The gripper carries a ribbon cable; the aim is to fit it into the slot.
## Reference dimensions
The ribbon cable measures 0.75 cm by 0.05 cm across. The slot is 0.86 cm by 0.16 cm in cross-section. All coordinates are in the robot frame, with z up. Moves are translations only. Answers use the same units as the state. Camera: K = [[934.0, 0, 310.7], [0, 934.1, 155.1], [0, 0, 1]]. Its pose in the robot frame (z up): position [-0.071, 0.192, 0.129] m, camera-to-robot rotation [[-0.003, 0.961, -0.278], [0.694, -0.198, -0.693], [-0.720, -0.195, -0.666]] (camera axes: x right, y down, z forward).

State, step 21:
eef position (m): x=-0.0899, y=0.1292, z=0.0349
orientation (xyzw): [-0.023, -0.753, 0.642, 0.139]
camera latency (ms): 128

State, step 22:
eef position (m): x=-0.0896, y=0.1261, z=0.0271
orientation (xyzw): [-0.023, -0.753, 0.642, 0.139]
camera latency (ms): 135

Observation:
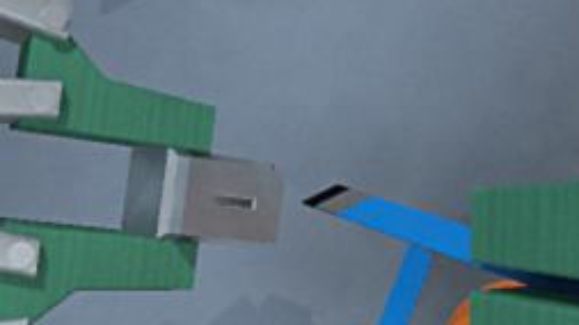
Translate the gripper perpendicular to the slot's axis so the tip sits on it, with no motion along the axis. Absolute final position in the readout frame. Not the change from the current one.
x=-0.0866, y=0.1253, z=0.0272

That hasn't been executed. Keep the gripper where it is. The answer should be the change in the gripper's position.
x=0.0000, y=0.0000, z=0.0000

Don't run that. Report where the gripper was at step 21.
x=-0.0899, y=0.1292, z=0.0349
